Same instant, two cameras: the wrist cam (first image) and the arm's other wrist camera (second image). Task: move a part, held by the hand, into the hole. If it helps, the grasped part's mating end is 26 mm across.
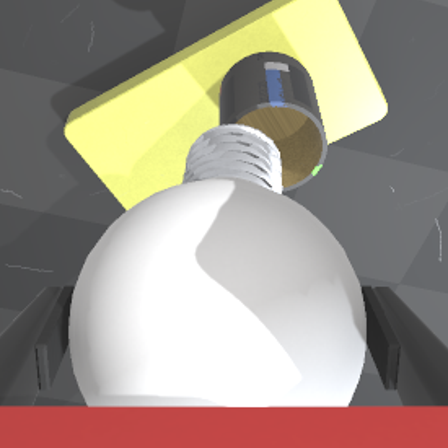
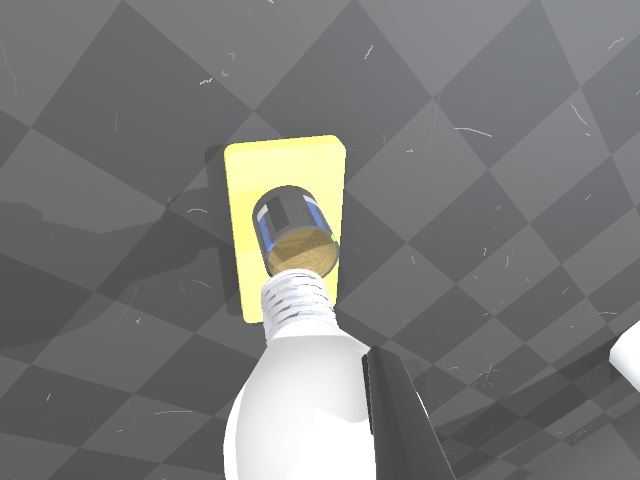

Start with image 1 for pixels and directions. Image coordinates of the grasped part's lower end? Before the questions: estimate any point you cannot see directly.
(234, 163)

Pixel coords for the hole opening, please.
(273, 149)

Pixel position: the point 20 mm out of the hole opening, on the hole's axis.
(278, 192)

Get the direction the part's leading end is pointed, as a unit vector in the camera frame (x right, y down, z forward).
[0.08, -0.58, 0.81]

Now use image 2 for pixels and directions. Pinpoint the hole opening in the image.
(303, 258)

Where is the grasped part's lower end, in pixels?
(292, 291)

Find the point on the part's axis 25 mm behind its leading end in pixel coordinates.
(305, 344)

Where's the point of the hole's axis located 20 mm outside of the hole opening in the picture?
(316, 292)

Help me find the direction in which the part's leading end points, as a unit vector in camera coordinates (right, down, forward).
[-0.21, -0.62, 0.75]

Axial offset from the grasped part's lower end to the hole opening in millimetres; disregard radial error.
7.6 mm

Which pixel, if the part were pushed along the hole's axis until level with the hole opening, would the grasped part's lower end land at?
(288, 278)

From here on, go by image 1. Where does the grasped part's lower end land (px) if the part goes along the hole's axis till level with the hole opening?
(233, 148)

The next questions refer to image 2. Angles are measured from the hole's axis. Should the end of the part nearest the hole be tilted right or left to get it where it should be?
left

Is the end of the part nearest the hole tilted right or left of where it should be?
right

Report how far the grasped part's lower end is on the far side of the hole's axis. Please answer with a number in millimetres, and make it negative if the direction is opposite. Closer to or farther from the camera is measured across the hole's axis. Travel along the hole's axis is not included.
7.5

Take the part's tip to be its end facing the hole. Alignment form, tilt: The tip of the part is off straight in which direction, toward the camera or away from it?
The tip is off straight by 2° toward the camera.
